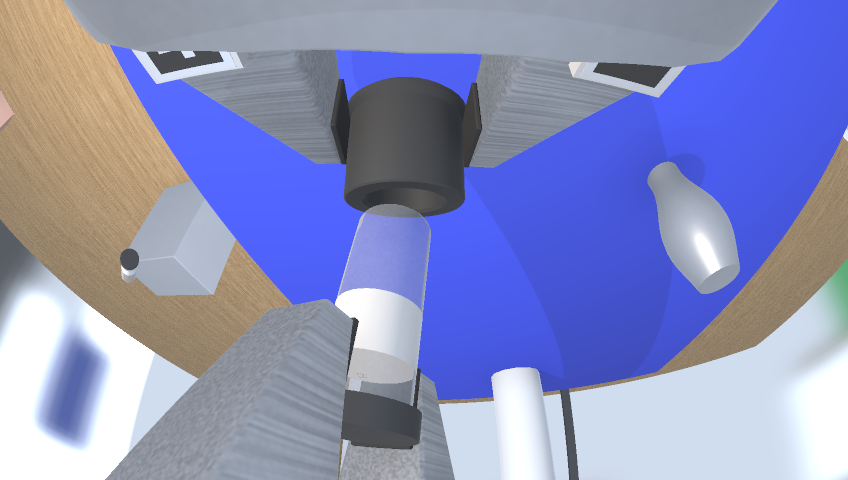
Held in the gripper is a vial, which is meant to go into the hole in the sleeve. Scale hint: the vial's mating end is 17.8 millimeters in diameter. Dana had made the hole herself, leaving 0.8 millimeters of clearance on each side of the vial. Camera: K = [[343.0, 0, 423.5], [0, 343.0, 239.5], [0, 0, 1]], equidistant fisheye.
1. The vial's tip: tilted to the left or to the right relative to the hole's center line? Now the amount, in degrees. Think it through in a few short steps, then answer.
Tip at (395, 228)
30 mm back along its center line: (373, 340)
If it were straight, that would be at (393, 352)
The difference has a component of 17.0 px to the left
At about 4.65 px/mm, that's 17.0 / 4.65 = 3.7 mm
Its tail end leans asin(3.7 / 30) = 7° that way, so its tip points to the right
Final answer: right, 7 degrees

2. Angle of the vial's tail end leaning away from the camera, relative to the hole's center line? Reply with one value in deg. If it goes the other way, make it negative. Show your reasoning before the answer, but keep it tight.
If it were straight, the vial would be seen about 77° from end-on
It's seen about 47° from end-on
Its tail end leans 77 - 47 = 30° nearer to the camera, so its tip points further from the camera
Final answer: -30

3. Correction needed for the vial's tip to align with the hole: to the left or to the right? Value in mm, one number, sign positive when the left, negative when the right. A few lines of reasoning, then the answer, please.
Tip at (395, 228), hole at (404, 202)
Gap along the axis ≈ 6.7 mm
Pushed straight in, it lands at (395, 202)
Its miss has a component of 8.5 px to the left
Scale that way ≈ 4.0 px/mm
Offset = 8.5 / 4.0 = 2.1 mm
Final answer: -2.1
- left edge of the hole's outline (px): (365, 201)
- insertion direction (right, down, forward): [0.01, -0.98, 0.19]
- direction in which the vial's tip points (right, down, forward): [0.09, -0.74, 0.67]
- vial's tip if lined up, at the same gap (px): (403, 228)
